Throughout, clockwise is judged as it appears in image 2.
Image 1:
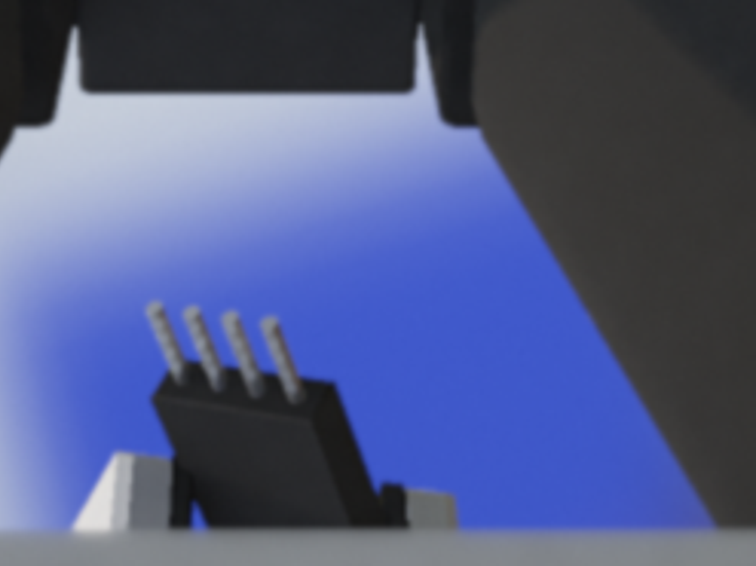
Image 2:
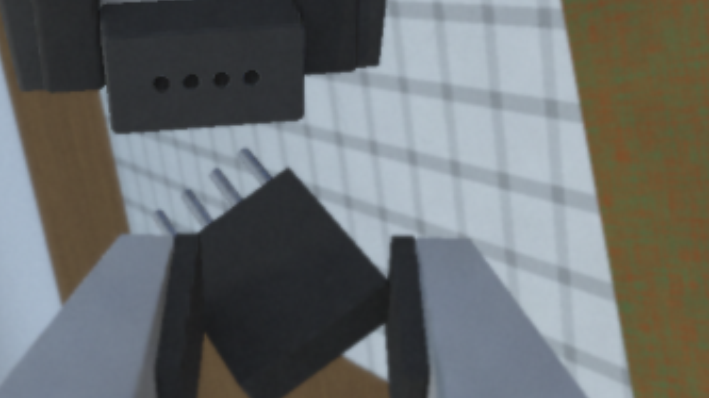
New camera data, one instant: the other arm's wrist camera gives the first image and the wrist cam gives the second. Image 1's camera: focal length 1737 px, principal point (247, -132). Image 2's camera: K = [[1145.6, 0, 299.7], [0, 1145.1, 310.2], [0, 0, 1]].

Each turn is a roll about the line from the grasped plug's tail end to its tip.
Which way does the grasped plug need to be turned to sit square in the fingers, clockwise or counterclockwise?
Clockwise
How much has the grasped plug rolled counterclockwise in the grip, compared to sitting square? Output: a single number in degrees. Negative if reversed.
26
